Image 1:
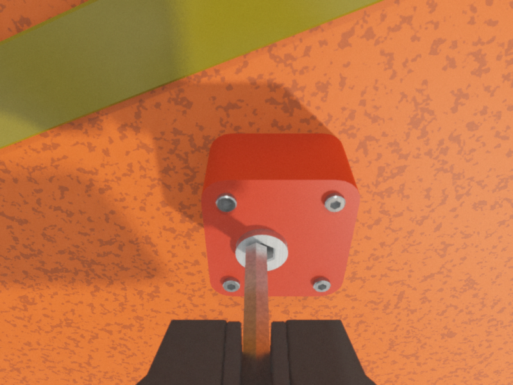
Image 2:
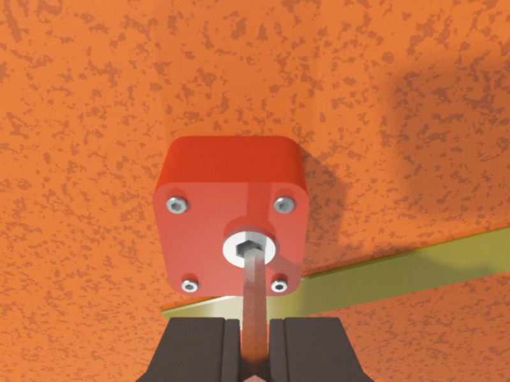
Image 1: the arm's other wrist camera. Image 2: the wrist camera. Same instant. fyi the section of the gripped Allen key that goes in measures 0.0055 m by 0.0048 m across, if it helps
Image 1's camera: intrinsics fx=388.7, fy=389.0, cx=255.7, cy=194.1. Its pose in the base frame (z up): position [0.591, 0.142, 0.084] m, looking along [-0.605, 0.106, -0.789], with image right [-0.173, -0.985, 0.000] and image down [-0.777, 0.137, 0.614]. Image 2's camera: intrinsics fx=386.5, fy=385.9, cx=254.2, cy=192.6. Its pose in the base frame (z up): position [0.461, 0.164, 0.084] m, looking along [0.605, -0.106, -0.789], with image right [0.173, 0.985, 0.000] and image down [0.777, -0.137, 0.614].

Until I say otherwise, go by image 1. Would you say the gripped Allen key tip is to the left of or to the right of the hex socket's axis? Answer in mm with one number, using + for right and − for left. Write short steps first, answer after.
Tip at (256, 250), hex socket at (261, 253)
Gap along the axis ≈ 0.1 mm
Pushed straight in, it lands at (256, 249)
Its miss has a component of 5.6 px left
Scale that way ≈ 4.32 px/mm
Offset = 5.6 / 4.32 = 1.3 mm
So: -1.3
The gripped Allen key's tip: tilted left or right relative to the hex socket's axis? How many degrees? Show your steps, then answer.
Tip at (256, 250)
30 mm back along its center line: (256, 379)
If it were straight, that would be at (256, 379)
The difference has a component of 0.0 px right
At about 5.91 px/mm, that's 0.0 / 5.91 = 0.0 mm
Its rear end leans asin(0.0 / 30) = 0° that way
So: 0°
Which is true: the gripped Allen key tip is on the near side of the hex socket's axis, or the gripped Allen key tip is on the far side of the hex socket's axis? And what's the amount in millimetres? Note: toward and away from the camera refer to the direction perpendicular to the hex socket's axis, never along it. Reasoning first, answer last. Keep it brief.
Image 1: tip at (256, 250), hex socket at (261, 253)
Image 2: tip at (254, 255), hex socket at (249, 250)
Let g be the gap along the axis, d the offset away from image 1's camera, and s the offset to the right in image 1
s ≈ -1.3 mm
In image 1 it looks -0.9 mm out along the axis: 0.73 g + 0.69 d + 0.01 s = -0.9
In image 2 it looks 1.1 mm out along the axis: 0.72 g - 0.69 d + 0.02 s = 1.1
Solving: g = 0.2 mm, d = -1.5 mm
So: 1.5 mm to the near side
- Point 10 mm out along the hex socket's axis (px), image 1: (262, 288)
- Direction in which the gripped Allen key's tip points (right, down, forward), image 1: [0.00, -0.61, 0.79]
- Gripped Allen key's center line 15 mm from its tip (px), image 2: (254, 309)
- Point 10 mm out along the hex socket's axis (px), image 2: (248, 284)
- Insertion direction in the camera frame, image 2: [0.00, -0.61, 0.79]
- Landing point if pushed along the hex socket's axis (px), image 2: (254, 254)
